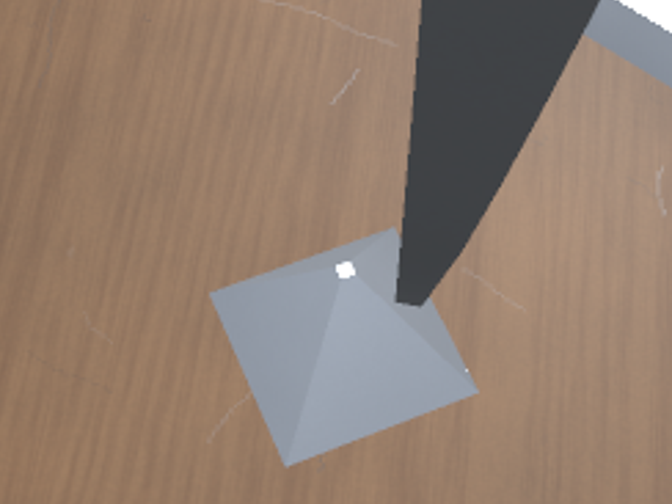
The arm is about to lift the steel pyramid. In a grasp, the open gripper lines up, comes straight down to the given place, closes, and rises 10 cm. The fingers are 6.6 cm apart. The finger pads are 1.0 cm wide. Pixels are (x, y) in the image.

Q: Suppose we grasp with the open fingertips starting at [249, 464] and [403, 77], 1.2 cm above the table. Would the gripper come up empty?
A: Yes
